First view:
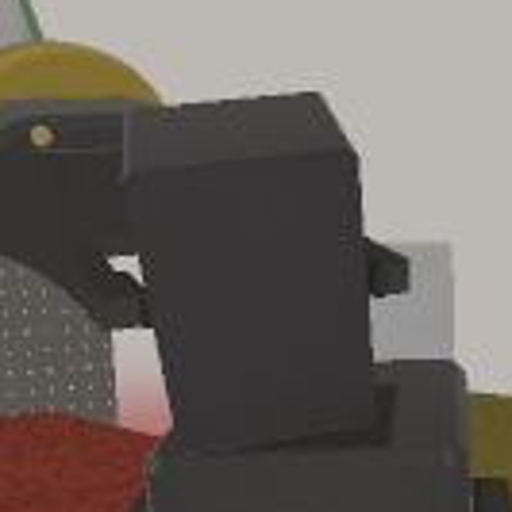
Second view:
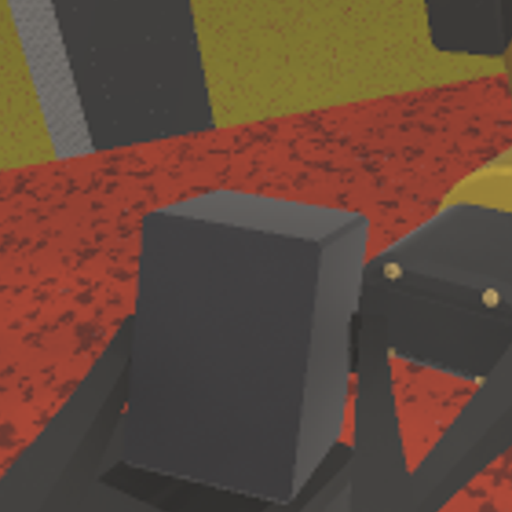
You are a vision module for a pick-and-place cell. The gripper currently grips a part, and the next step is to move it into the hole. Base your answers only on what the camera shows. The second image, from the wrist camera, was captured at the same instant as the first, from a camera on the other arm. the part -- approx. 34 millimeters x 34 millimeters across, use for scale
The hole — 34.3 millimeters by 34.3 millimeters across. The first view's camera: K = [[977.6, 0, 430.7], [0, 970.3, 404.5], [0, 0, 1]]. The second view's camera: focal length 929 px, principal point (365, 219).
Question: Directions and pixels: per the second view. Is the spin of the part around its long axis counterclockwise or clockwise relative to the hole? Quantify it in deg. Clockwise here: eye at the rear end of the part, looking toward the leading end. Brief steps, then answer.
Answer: Across its leading end, its midline runs from (167, 434) to (311, 469)
Matched to the hole, that would run from (178, 427) to (303, 477)
So it's rolled about 15° counterclockwise
Answer: 15 deg counterclockwise
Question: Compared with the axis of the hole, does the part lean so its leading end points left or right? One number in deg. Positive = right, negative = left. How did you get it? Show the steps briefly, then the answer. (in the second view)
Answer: Leading end at (238, 451)
50 mm back along its center line: (264, 213)
If it were straight, that would be at (228, 227)
The difference has a component of 38.1 px right
At about 5.34 px/mm, that's 38.1 / 5.34 = 7.1 mm
Its rear end leans asin(7.1 / 50) = 8° that way, so its leading end points left
Answer: -8
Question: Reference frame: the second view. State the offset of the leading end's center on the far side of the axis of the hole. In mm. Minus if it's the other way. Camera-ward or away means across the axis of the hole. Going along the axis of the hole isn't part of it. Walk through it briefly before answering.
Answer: The second view: leading end at (238, 451), hole at (216, 462)
The first view: leading end at (269, 392), hole at (302, 414)
Let g be the gap along the axis, d the offset away from the second view's camera, and s the offset to the right in the second view
s ≈ 4.6 mm
In the second view it looks 1.6 mm out along the axis: 0.79 g + 0.61 d - 0.01 s = 1.6
In the first view it looks 4.7 mm out along the axis: 0.94 g - 0.3 d - 0.17 s = 4.7
Solving: g = 4.7 mm, d = -3.4 mm
Answer: -3.4
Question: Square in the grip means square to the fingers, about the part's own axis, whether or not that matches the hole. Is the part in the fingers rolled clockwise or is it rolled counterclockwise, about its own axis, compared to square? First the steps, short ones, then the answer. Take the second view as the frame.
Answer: Across its leading end, its midline runs from (167, 434) to (311, 469)
Square in the fingers, that would run from (161, 441) to (315, 461)
So it's rolled about 14° clockwise
Answer: Clockwise
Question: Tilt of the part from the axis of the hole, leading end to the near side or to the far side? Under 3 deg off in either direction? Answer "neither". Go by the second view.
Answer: Near side
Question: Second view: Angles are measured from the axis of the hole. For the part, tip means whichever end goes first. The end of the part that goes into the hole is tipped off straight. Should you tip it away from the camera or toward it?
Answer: away
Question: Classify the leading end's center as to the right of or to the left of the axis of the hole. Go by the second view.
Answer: Right
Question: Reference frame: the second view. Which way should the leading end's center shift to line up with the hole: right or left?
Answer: Left
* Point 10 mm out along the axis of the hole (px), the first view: (298, 364)
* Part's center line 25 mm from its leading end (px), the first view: (252, 271)
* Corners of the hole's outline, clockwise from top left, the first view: (230, 387), (398, 383), (389, 447), (189, 452)
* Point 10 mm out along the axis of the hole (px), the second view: (214, 422)
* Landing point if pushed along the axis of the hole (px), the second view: (239, 470)
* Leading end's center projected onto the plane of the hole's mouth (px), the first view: (272, 416)
